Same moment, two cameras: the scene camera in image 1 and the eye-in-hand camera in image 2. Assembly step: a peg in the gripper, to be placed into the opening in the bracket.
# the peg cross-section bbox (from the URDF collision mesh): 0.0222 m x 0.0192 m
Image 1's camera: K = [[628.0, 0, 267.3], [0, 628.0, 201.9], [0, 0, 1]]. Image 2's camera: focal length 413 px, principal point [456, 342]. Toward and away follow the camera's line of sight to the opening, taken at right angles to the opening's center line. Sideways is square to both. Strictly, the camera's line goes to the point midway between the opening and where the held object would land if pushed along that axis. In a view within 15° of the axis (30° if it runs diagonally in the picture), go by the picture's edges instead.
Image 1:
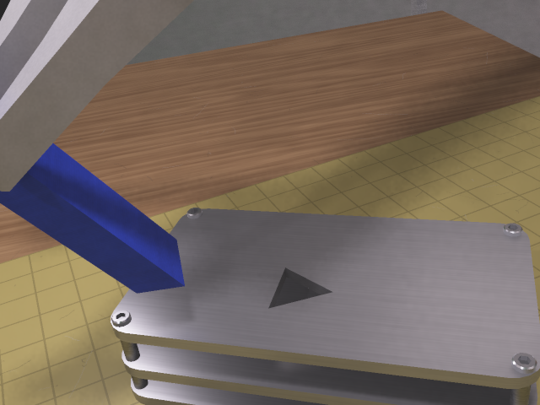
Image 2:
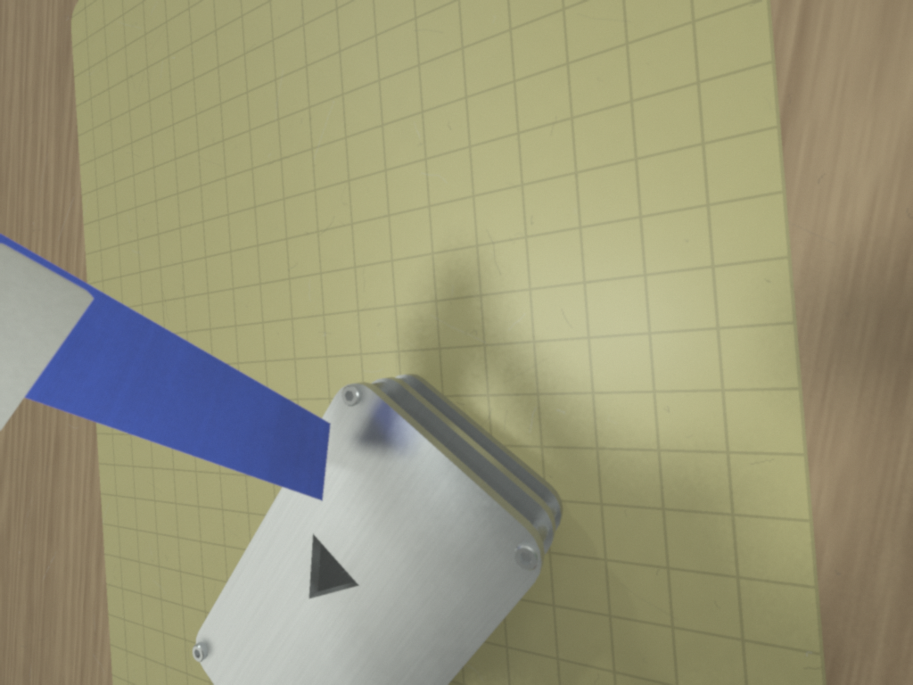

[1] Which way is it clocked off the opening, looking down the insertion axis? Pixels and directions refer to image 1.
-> Clockwise
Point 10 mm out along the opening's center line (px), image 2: [303, 589]
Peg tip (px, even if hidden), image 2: [311, 466]
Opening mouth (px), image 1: [295, 288]
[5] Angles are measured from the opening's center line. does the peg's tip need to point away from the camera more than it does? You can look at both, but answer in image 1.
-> no
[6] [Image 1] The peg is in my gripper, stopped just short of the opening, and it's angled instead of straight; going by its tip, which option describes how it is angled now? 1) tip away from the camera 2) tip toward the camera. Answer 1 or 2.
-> 1
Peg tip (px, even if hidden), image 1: [168, 274]
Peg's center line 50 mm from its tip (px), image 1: [49, 188]
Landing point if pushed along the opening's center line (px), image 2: [345, 452]
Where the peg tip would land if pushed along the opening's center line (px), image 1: [176, 309]
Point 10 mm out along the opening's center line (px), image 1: [292, 265]
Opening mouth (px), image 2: [326, 572]
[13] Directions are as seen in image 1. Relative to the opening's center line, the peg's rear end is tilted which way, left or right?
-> Left
